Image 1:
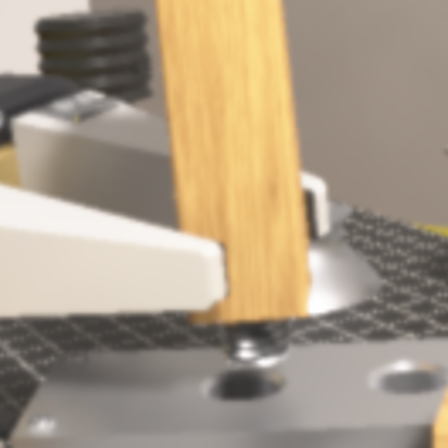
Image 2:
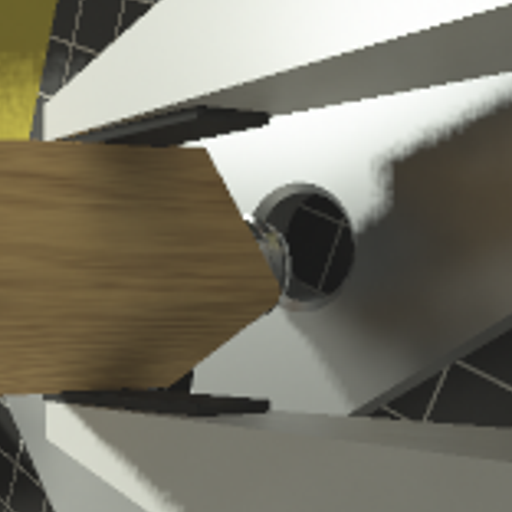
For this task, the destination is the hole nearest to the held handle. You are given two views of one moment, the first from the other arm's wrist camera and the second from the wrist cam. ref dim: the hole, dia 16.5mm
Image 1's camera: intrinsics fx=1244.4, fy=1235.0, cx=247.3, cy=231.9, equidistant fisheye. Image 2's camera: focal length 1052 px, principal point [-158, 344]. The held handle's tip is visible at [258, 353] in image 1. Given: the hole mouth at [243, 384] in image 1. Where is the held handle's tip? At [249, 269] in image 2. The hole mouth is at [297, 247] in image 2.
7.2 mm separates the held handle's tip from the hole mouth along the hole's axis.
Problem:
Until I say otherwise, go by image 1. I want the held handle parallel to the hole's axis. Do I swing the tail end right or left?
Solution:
right
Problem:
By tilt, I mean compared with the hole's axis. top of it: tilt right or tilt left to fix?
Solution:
right
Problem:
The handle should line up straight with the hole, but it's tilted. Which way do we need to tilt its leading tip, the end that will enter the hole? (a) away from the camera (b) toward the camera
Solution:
b
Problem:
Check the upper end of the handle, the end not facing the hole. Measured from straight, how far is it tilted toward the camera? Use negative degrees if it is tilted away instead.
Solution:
4°
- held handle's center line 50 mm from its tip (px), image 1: [235, 135]
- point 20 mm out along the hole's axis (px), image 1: [237, 300]
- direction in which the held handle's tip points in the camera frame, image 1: [0.10, 0.94, 0.32]
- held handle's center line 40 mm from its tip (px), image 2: [32, 271]
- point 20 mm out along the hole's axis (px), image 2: [201, 258]
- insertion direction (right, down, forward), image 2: [0.88, -0.12, 0.47]
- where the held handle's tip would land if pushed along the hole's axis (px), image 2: [282, 265]
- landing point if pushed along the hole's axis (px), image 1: [260, 383]
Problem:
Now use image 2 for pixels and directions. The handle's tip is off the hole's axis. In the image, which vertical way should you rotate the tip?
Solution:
Up
